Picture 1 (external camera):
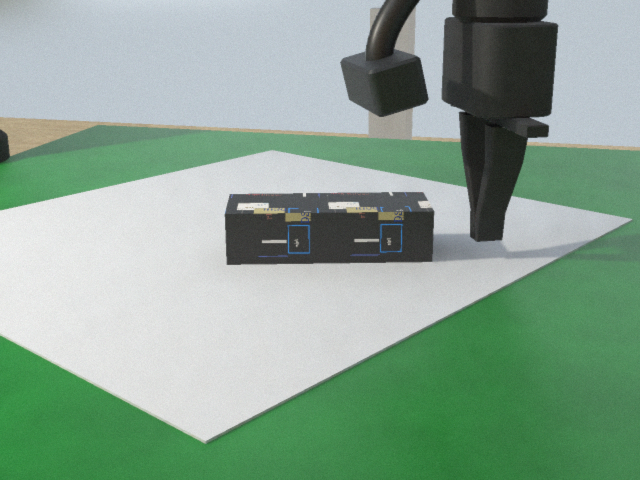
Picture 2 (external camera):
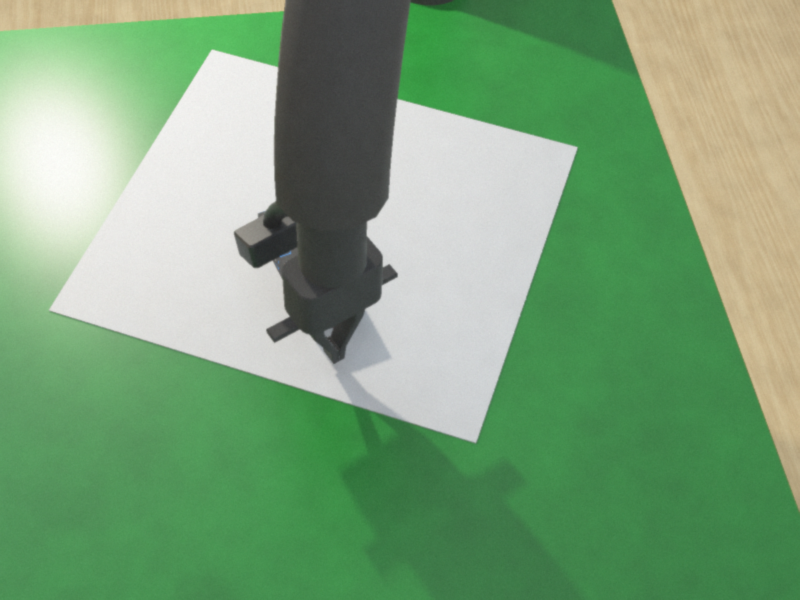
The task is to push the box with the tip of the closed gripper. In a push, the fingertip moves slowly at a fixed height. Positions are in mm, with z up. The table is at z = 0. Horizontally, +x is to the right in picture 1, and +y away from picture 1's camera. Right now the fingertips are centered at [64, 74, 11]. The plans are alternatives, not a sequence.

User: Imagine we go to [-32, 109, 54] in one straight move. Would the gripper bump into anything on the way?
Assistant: Yes

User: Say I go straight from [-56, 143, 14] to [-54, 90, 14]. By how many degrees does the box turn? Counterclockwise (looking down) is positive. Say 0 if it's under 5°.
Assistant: 18

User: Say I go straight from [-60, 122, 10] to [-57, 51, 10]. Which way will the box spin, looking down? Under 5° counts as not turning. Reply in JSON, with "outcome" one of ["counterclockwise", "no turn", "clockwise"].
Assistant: {"outcome": "counterclockwise"}

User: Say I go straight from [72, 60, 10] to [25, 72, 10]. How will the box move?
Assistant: It slides along with almost no turn.

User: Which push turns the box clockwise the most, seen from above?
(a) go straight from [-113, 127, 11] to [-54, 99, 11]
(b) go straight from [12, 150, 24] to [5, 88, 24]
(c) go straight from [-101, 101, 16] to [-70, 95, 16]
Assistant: (b)

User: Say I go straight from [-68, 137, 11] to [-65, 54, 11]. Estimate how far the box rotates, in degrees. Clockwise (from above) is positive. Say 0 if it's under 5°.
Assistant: -44
